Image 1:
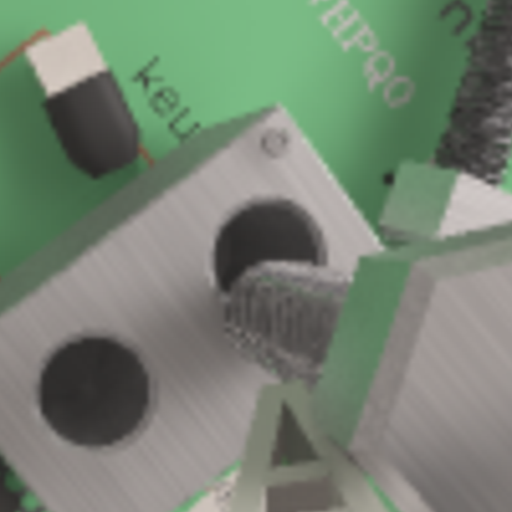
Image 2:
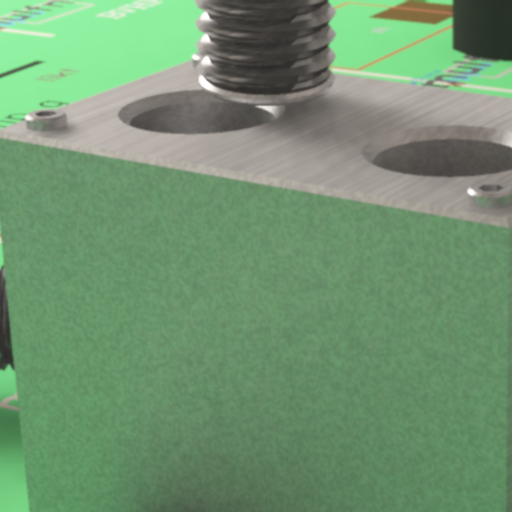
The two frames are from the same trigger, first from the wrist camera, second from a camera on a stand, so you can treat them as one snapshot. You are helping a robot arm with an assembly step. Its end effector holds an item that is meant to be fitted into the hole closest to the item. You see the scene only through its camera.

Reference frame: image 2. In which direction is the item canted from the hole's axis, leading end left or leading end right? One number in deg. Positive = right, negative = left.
-1

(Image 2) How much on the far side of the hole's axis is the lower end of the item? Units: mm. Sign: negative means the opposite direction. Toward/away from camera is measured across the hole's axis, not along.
3.4

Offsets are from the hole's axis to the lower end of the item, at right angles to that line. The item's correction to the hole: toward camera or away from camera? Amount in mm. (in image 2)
Toward camera, 3.4 mm.

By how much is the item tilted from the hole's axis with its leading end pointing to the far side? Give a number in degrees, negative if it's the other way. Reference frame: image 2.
4
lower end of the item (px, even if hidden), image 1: (274, 312)
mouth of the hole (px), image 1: (267, 258)
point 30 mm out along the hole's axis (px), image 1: (320, 264)
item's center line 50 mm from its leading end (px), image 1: (348, 339)
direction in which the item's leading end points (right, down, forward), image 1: [-0.08, 0.11, 0.99]
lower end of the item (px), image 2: (266, 84)
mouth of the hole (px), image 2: (201, 110)
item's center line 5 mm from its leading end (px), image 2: (266, 50)
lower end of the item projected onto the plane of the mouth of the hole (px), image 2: (267, 102)
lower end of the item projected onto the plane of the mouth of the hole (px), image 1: (270, 311)
